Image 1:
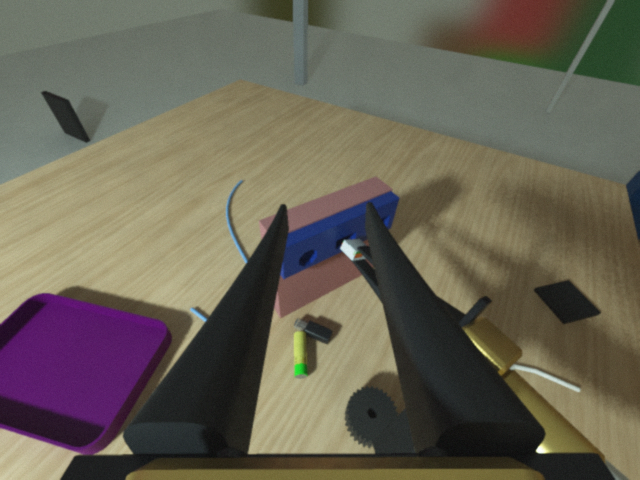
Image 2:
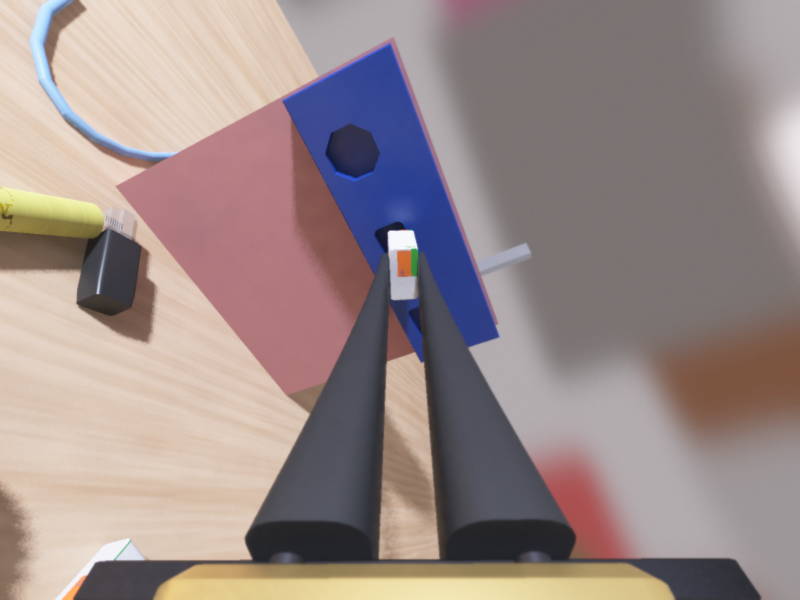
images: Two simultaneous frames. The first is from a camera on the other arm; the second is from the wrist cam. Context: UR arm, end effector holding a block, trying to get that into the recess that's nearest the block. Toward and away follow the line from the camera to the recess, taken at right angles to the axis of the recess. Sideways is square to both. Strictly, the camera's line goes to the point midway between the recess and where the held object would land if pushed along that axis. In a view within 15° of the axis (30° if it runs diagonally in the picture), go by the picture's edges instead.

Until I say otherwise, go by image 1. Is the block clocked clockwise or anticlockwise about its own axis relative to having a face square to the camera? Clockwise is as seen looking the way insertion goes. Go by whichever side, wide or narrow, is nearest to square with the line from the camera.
Anticlockwise
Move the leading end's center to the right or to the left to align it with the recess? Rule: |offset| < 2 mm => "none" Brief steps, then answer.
Leading end at (349, 243), recess at (345, 240)
Gap along the axis ≈ 6.9 mm
Pushed straight in, it lands at (346, 239)
Its miss has a component of 0.8 px to the right
Scale that way ≈ 0.93 px/mm
Offset = 0.8 / 0.93 = 0.9 mm
=> none
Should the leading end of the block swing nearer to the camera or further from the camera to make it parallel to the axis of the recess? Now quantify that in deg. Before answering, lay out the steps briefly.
If it were straight, the block would be seen about 60° from end-on
It's seen about 57° from end-on
Its tail end leans 60 - 57 = 3° nearer to the camera, so its leading end points further from the camera
=> 3° nearer
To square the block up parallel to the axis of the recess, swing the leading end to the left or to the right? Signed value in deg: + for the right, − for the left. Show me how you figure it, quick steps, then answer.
Leading end at (349, 243)
20 mm back along its center line: (361, 255)
If it were straight, that would be at (361, 255)
The difference has a component of 0.7 px to the right
At about 0.98 px/mm, that's 0.7 / 0.98 = 0.7 mm
Its tail end leans asin(0.7 / 20) = 2° that way, so its leading end points to the left
=> 2
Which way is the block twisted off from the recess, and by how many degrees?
Clockwise, 22°
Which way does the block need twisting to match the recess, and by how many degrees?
Counterclockwise, 22°
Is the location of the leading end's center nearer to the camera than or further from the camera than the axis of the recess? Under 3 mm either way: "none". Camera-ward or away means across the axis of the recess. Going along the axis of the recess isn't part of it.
none
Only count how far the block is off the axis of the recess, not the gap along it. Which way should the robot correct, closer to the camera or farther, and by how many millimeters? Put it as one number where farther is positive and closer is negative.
+1.3 mm
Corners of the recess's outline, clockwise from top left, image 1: (336, 240), (356, 231), (354, 240), (335, 250)
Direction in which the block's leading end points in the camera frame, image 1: [-0.55, -0.58, 0.60]
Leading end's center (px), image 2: (401, 255)
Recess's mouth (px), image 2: (398, 250)
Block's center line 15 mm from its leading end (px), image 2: (403, 269)
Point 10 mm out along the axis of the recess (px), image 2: (398, 259)
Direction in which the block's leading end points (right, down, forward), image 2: [-0.04, -0.50, 0.86]
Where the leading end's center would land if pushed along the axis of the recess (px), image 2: (401, 249)
